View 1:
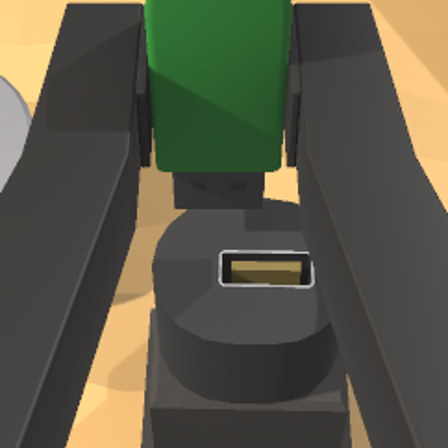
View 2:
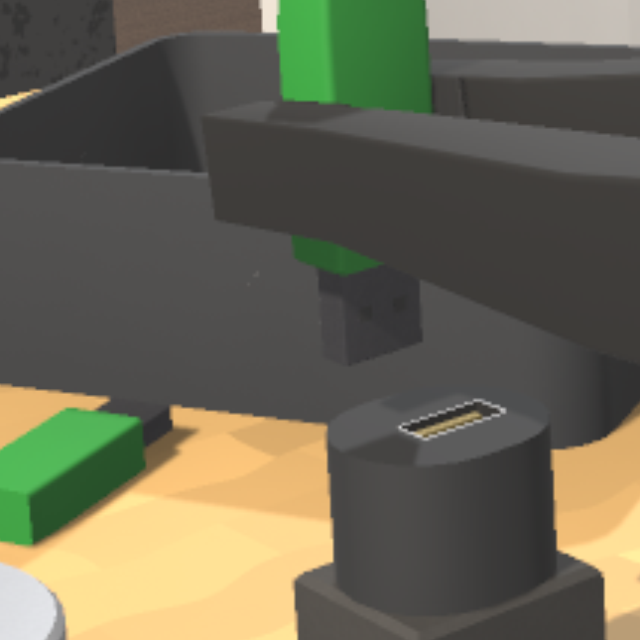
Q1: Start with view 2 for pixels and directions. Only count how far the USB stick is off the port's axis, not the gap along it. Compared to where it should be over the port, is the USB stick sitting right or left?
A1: left
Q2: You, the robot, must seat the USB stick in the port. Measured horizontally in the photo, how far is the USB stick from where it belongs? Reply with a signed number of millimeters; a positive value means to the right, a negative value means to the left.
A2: -9 mm
